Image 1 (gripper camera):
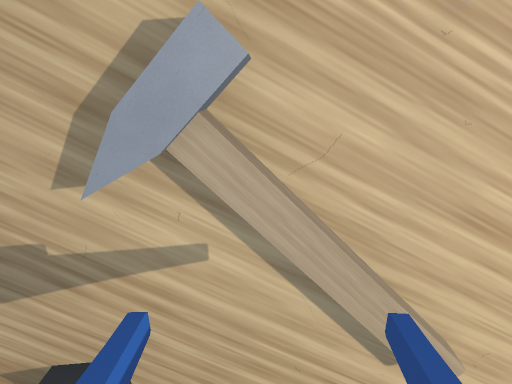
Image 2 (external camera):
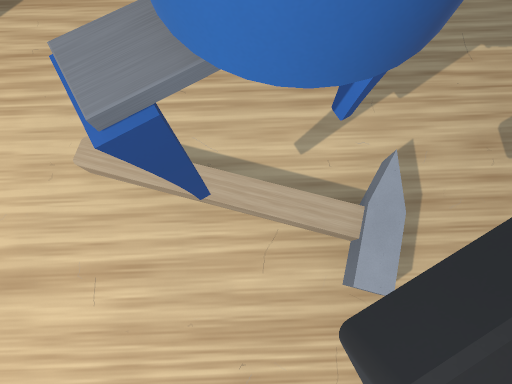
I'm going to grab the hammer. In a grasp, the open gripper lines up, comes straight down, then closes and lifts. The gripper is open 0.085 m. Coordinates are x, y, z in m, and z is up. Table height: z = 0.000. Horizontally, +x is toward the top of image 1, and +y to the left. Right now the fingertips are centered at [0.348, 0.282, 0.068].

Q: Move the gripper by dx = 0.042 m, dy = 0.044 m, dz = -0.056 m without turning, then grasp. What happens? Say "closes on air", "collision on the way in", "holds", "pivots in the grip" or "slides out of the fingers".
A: collision on the way in

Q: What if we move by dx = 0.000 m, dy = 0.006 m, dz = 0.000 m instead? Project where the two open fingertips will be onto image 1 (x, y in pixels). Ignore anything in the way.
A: [132, 320] and [368, 322]

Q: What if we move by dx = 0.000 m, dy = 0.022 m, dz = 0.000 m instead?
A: [89, 320] and [324, 321]

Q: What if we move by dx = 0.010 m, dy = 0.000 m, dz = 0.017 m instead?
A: [125, 336] and [413, 338]

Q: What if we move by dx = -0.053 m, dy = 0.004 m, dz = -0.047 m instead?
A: [183, 334] and [333, 335]
